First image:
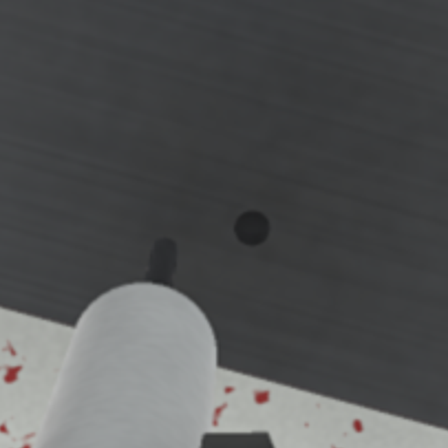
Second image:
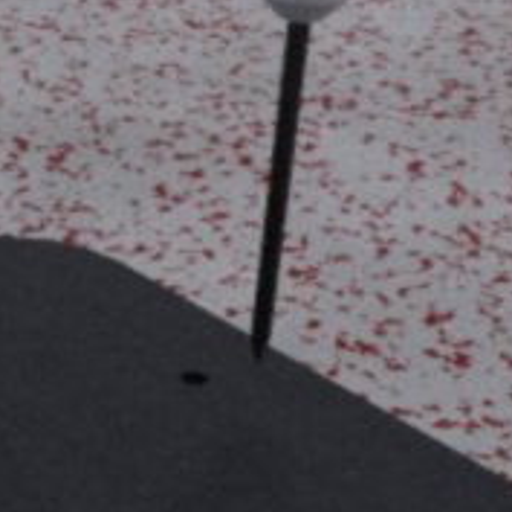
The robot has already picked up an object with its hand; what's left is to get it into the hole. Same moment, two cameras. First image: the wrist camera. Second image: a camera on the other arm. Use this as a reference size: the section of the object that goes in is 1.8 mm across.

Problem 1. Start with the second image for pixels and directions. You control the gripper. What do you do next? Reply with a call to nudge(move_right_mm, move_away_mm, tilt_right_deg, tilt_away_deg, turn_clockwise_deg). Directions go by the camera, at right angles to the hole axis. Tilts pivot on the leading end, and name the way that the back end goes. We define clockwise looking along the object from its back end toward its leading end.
nudge(-5.4, 2.3, 0, 0, 0)
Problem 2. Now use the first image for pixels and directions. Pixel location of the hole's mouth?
[252, 228]
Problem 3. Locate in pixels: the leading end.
[166, 243]
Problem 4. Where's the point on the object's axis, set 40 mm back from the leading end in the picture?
[135, 392]
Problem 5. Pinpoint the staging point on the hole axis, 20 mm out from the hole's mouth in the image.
[252, 289]
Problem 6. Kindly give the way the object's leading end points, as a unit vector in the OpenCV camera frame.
[0.06, -0.23, 0.97]
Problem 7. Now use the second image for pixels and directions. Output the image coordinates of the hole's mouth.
[194, 378]
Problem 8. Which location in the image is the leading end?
[257, 364]
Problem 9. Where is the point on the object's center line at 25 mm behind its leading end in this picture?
[292, 82]
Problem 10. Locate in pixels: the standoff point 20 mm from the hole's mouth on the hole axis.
[215, 166]
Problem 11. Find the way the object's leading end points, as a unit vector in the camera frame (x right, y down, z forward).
[-0.04, 0.77, 0.64]
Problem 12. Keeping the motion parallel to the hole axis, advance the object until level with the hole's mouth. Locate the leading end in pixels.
[252, 397]
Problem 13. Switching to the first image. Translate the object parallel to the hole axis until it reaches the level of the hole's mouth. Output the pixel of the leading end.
[168, 234]
